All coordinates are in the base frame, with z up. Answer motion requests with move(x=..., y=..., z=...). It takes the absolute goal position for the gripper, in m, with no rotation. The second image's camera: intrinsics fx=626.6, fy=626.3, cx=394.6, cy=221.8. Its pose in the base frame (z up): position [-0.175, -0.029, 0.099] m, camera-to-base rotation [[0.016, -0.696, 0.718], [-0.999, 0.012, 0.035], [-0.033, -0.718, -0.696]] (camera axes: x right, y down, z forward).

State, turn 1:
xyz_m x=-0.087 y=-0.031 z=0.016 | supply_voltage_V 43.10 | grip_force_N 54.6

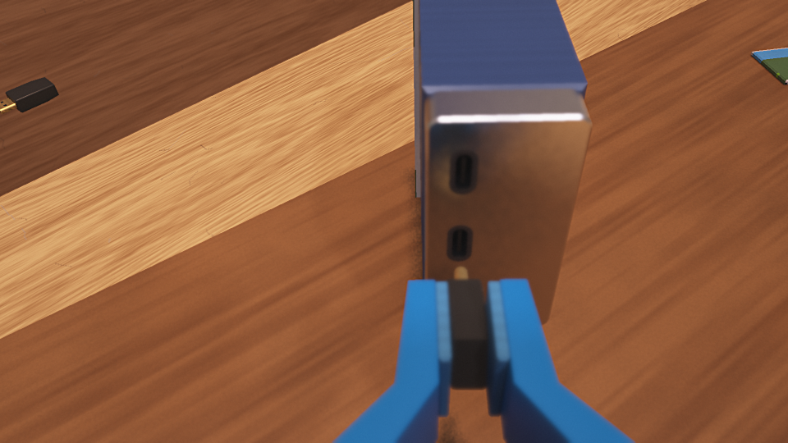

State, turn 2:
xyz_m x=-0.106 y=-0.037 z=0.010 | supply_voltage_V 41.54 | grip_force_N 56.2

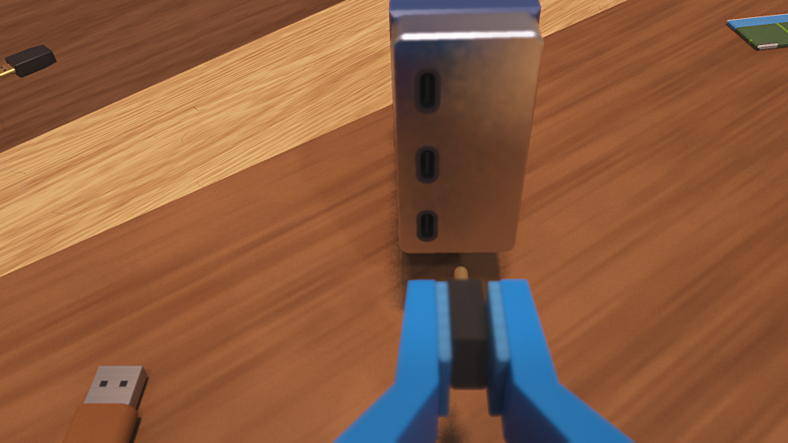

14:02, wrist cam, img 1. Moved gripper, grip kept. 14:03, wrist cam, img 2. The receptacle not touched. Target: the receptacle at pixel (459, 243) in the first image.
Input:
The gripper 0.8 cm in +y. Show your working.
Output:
Now at x=-0.106 y=-0.037 z=0.010
Move by x=0.000 y=0.008 z=0.000
x: -0.106 + 0.000 = -0.106
y: -0.037 + 0.008 = -0.029
z: 0.010 + 0.000 = 0.010
So: move(x=-0.106, y=-0.029, z=0.010)
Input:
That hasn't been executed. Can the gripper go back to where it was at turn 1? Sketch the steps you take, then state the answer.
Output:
Now at x=-0.106 y=-0.037 z=0.010
Move by x=0.019 y=0.006 z=0.006
x: -0.106 + 0.019 = -0.087
y: -0.037 + 0.006 = -0.031
z: 0.010 + 0.006 = 0.016
So: move(x=-0.087, y=-0.031, z=0.016)
